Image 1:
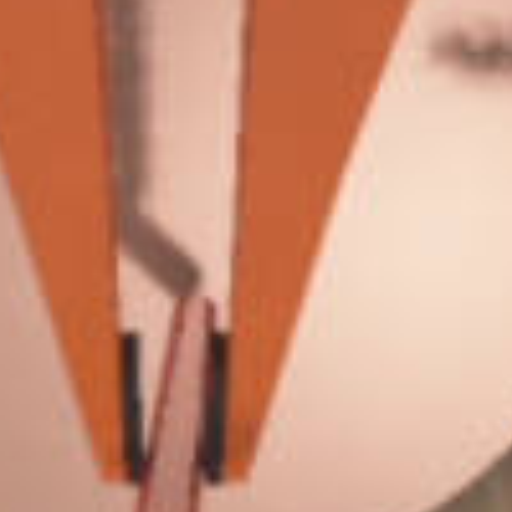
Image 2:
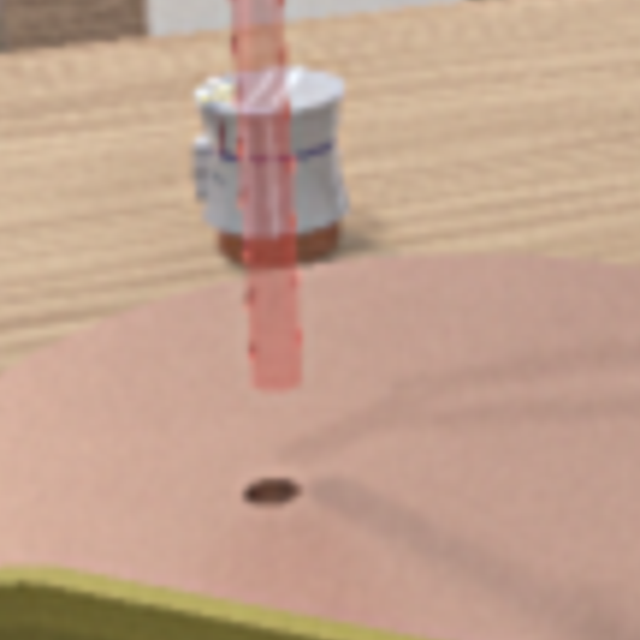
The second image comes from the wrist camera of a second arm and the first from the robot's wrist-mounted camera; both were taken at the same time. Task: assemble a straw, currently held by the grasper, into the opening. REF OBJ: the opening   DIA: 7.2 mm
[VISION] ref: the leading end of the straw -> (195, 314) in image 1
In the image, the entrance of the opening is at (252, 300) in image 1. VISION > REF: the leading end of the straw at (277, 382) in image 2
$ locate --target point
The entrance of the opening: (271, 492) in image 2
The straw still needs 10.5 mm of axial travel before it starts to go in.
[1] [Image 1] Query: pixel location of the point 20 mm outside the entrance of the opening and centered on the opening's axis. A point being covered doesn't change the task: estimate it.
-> (258, 341)

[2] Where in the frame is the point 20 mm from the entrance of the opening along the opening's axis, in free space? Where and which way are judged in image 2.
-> (262, 339)

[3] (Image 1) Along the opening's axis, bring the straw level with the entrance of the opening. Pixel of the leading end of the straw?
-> (194, 294)

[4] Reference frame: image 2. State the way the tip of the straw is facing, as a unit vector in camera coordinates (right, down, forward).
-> [0.02, 0.98, 0.21]

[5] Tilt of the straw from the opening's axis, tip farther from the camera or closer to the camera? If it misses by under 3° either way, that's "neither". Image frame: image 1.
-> neither

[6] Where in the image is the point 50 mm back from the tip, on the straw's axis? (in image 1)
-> (176, 442)

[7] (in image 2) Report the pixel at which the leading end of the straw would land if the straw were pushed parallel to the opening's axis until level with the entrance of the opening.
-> (282, 459)

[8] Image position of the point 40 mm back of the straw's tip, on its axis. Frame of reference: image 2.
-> (260, 68)
